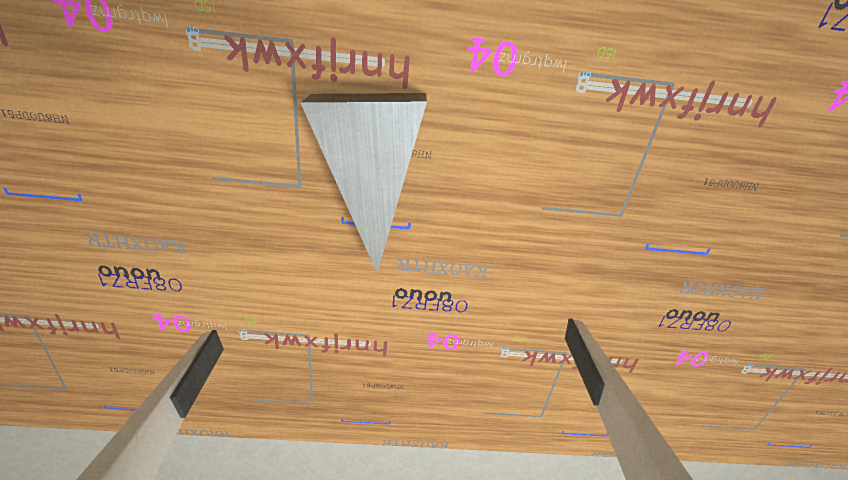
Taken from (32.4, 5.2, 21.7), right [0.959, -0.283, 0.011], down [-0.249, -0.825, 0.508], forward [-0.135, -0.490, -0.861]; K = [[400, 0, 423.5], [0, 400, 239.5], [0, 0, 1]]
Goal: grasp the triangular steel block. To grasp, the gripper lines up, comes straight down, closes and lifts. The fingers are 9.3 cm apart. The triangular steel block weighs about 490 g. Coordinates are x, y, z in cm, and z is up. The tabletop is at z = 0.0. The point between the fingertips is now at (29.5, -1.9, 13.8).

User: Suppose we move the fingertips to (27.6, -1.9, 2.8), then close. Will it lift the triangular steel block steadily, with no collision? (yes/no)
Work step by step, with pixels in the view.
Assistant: Open fingertips: (277, 192) and (459, 185)
Their height above the table: 2.8 cm
Way in: clear.
Between the pads: nothing. They close 0.7 cm short of it.
Answer: no

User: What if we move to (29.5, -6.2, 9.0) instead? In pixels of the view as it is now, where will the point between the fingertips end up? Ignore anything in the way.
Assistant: (431, 325)

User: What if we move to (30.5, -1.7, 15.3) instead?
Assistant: (424, 366)

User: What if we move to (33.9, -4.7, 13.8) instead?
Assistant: (567, 369)

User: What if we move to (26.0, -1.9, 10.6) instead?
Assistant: (301, 292)
